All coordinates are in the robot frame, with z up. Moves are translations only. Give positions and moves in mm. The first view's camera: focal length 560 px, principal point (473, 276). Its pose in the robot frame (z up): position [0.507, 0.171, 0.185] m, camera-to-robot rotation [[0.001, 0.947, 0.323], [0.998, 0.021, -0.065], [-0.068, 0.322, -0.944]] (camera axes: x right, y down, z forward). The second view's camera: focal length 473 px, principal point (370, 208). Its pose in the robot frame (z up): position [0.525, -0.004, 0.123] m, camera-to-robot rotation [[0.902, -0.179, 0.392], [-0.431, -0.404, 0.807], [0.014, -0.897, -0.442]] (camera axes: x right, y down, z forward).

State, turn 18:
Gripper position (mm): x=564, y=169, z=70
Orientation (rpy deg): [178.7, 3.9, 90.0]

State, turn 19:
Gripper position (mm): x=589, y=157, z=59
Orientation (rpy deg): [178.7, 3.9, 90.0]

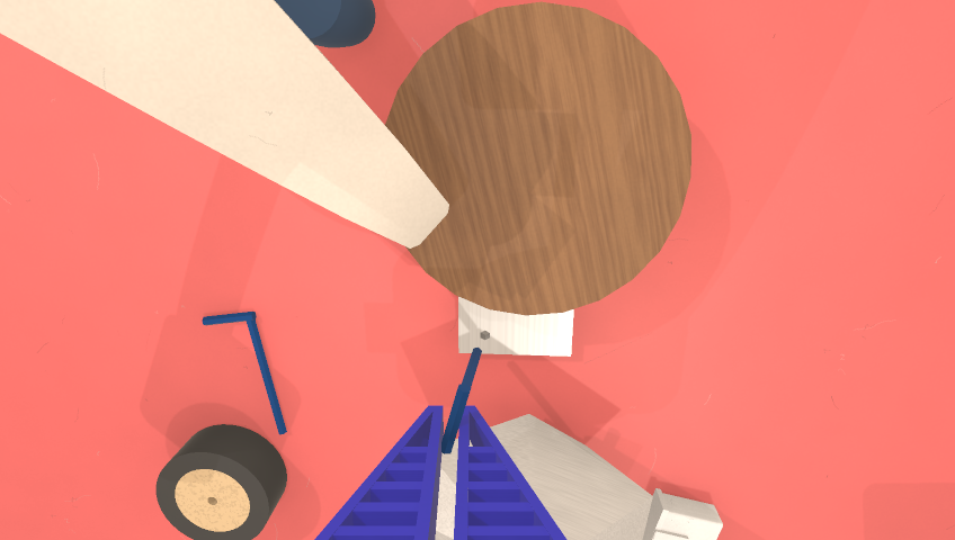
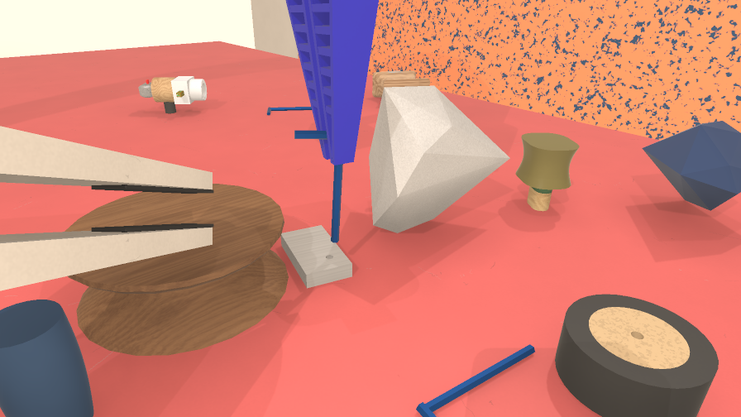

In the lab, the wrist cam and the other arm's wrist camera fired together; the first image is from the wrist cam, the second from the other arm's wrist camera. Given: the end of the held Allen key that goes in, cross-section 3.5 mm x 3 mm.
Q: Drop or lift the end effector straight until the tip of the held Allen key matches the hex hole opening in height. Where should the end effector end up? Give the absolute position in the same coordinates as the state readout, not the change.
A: x=589, y=157, z=50

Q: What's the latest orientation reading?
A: [178.7, 3.9, 90.0]

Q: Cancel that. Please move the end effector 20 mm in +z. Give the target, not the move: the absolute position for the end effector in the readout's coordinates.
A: x=589, y=157, z=79
